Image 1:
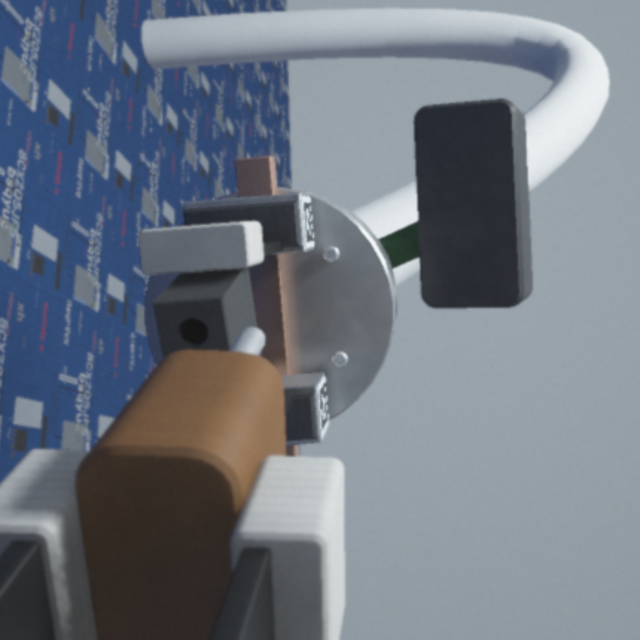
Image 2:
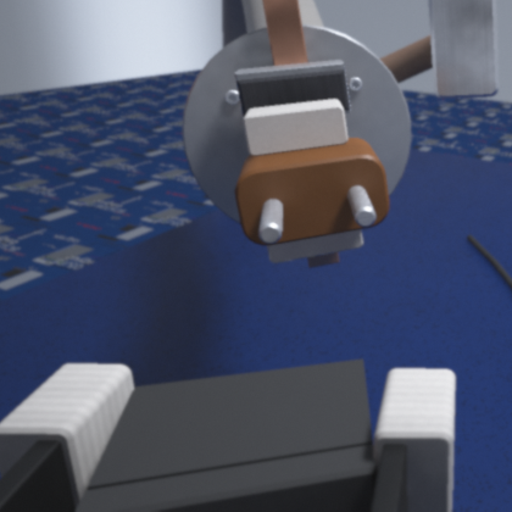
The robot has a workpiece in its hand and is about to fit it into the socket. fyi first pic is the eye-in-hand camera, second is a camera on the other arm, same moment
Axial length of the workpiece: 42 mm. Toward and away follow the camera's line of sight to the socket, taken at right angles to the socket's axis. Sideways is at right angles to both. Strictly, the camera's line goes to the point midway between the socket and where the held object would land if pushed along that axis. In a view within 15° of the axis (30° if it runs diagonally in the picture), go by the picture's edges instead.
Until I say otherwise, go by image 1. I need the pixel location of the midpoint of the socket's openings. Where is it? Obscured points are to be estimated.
[200, 373]
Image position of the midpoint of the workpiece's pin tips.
[255, 387]
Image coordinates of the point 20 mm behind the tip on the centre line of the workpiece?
[221, 458]
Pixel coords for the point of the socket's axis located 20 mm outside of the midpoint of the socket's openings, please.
[170, 421]
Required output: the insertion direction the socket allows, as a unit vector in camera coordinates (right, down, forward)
[-0.05, -0.26, 0.96]
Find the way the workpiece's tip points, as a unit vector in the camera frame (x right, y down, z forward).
[0.00, -0.31, 0.95]
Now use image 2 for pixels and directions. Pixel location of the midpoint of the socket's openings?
[258, 409]
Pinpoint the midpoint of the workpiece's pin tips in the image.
[319, 226]
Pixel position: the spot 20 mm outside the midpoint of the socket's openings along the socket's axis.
[268, 341]
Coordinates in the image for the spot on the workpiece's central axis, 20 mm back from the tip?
[315, 198]
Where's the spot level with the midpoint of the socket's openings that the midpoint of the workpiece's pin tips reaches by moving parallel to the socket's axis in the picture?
[318, 296]
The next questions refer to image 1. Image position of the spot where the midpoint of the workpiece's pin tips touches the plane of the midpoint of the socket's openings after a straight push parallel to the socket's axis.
[284, 321]
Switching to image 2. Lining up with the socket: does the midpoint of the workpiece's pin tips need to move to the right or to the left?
Left
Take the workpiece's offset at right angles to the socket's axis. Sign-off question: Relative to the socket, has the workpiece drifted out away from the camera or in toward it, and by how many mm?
In toward the camera, 20.6 mm
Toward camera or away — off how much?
20.6 mm toward the camera.
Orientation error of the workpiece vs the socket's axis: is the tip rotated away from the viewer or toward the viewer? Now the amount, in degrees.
3° toward
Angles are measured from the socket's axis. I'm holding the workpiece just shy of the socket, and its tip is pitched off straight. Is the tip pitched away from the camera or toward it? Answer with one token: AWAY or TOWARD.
TOWARD
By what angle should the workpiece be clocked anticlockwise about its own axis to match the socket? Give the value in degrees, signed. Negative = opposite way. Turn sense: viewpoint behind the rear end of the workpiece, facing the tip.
6
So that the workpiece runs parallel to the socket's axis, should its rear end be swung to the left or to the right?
Right
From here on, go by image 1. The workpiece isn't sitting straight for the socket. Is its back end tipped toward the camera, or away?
Away
